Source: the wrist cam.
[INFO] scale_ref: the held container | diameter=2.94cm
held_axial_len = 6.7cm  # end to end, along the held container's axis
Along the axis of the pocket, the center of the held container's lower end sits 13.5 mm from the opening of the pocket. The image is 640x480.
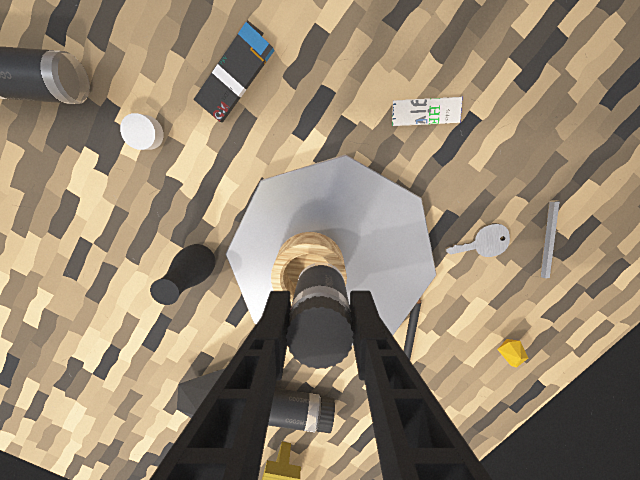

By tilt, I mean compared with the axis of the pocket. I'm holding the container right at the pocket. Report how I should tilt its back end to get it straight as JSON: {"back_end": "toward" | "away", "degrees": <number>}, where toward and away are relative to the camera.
{"back_end": "away", "degrees": 6.1}

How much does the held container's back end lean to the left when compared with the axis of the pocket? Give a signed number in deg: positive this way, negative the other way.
0.9

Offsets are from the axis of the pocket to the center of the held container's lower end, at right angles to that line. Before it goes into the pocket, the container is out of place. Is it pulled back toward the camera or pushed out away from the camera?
Pulled back

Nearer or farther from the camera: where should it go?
farther

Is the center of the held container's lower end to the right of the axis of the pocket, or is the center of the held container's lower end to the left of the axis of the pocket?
right

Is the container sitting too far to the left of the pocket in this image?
No

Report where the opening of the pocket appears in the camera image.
x=308, y=279

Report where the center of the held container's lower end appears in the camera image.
x=321, y=284

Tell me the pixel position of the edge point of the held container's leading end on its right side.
x=341, y=284

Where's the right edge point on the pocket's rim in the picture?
x=334, y=280

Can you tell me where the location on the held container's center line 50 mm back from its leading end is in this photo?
x=320, y=320

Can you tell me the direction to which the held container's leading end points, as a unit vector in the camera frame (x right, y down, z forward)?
[0.01, -0.19, 0.98]

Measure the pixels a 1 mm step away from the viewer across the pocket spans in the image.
1.4

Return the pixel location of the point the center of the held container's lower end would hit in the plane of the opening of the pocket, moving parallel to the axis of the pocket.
x=321, y=275

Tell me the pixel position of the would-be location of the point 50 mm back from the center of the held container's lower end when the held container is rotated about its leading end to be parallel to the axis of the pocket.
x=321, y=330

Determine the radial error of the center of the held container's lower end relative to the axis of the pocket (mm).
8.8 mm
